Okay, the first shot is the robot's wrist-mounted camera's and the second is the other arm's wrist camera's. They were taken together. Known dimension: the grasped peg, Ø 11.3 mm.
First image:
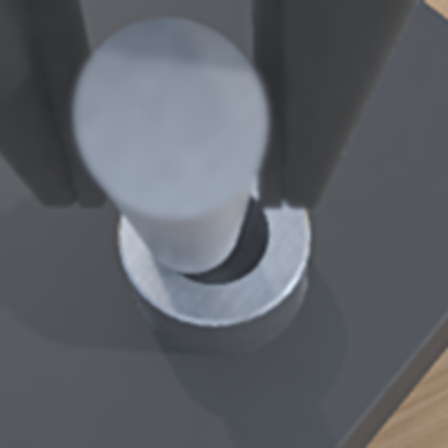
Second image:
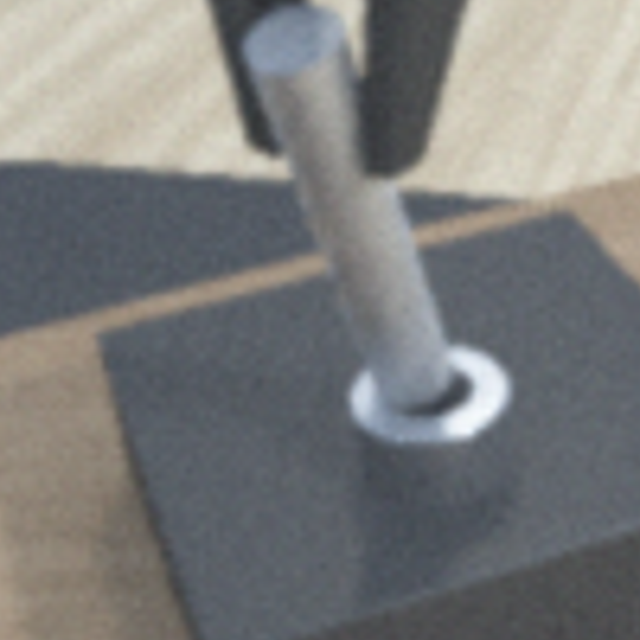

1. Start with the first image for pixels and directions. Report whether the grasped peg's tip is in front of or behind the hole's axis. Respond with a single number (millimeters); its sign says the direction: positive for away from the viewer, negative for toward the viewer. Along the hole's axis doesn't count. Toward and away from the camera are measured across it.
0.7
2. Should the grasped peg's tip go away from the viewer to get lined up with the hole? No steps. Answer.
No
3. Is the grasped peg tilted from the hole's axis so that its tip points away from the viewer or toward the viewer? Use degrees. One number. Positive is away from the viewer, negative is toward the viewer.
20
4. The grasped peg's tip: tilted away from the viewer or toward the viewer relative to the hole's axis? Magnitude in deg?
Away, 20 degrees
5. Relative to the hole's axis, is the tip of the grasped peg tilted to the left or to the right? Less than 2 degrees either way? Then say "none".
none
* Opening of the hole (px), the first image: (214, 232)
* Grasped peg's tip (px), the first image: (189, 222)
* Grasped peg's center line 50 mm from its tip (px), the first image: (177, 154)
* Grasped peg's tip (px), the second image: (412, 373)
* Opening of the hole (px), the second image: (429, 390)
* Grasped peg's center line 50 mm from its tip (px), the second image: (323, 121)
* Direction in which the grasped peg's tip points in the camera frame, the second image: [0.12, 0.60, 0.79]
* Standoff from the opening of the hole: 2.1 mm
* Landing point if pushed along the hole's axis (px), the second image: (413, 385)
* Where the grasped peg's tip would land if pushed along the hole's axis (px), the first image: (190, 230)
